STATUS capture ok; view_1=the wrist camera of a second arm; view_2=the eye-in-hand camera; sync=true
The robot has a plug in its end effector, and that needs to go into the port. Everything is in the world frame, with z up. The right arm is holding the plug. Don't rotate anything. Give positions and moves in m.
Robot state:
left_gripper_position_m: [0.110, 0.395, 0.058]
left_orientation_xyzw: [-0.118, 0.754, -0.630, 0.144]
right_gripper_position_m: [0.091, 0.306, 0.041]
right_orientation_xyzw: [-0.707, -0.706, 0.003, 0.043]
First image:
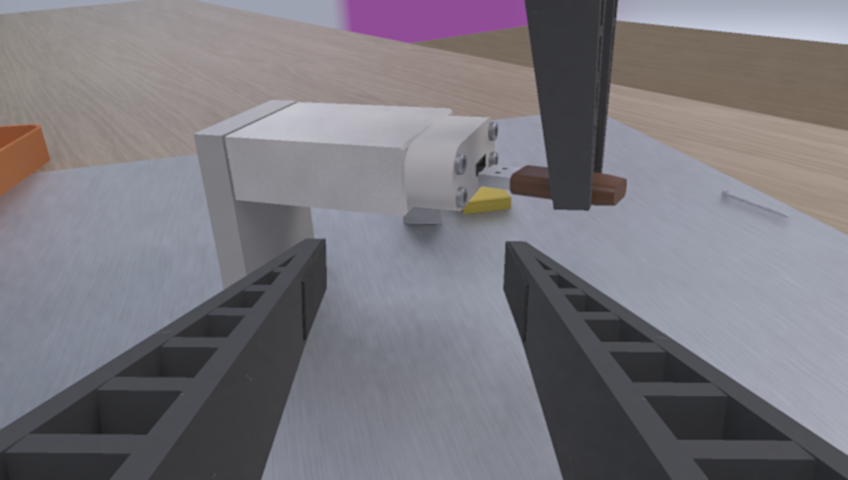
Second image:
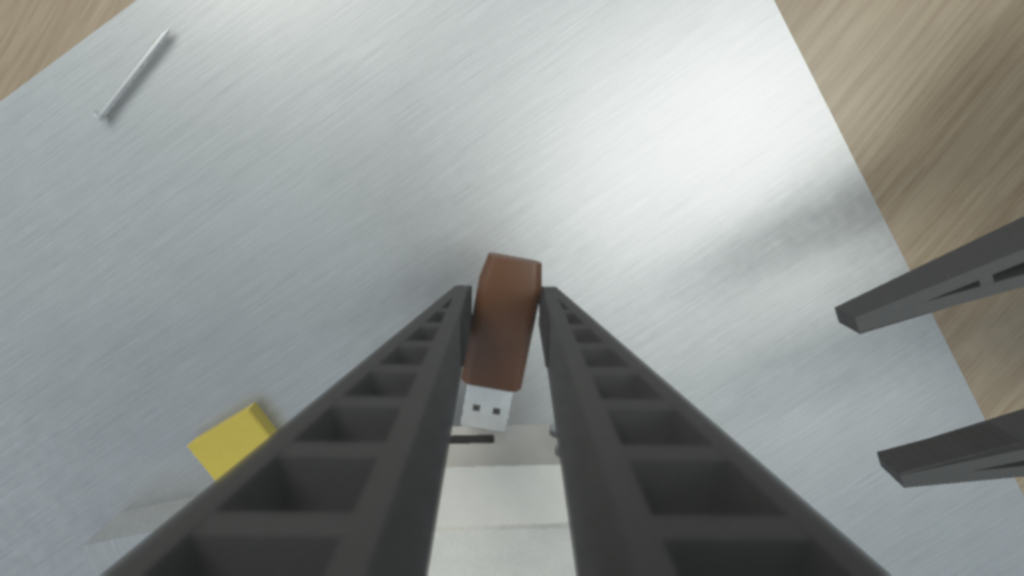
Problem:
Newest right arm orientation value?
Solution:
[-0.707, -0.706, 0.003, 0.043]

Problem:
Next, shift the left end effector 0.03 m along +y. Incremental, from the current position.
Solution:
[0.000, 0.030, 0.000]
